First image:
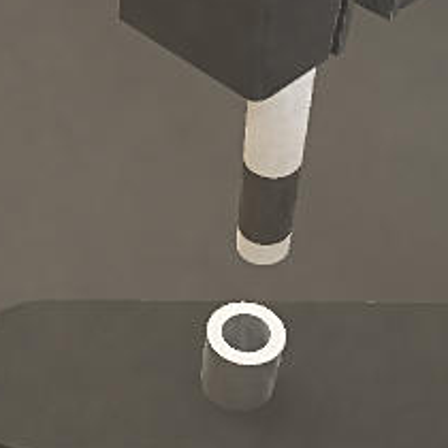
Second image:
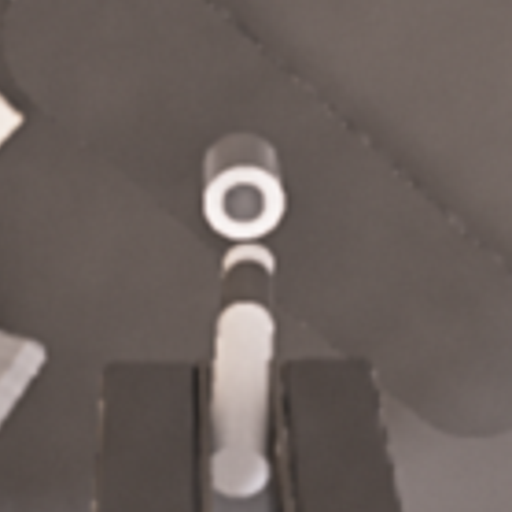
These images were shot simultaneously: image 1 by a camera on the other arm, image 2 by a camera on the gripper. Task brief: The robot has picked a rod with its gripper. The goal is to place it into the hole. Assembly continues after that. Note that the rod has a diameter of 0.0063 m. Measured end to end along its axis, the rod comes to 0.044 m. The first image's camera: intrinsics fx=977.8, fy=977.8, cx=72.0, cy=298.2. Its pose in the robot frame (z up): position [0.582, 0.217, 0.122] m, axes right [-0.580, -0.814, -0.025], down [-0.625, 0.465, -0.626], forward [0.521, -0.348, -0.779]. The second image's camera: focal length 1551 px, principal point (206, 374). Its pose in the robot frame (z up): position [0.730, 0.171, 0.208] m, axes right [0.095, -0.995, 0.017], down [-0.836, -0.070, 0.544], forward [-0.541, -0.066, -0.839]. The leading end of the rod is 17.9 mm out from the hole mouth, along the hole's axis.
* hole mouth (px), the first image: (246, 332)
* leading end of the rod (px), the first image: (262, 244)
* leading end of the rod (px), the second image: (248, 266)
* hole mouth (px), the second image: (243, 203)
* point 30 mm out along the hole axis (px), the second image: (253, 315)
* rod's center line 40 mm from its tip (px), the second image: (238, 446)
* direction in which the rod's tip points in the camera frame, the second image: [0.05, -0.54, 0.84]
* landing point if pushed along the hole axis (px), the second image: (243, 203)
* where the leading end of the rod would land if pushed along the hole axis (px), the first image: (245, 332)

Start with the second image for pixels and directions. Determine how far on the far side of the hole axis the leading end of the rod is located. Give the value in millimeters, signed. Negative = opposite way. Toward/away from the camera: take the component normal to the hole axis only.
0.0

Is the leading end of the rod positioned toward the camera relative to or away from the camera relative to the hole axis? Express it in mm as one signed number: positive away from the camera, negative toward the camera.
0.0

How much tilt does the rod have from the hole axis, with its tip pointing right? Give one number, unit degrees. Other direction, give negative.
+4

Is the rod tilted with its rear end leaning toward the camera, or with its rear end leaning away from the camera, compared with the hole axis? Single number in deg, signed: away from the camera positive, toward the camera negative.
-1

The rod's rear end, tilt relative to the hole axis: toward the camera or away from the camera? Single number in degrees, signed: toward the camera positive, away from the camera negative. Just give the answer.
+1
